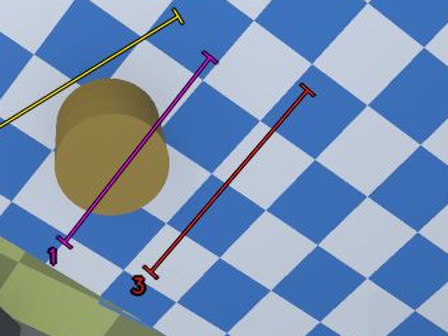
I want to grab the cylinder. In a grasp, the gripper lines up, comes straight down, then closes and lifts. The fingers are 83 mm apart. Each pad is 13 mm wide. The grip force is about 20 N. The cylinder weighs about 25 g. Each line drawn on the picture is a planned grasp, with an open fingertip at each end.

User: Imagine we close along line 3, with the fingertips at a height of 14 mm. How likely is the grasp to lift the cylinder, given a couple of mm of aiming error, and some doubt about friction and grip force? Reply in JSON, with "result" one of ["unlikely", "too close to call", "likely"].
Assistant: {"result": "unlikely"}
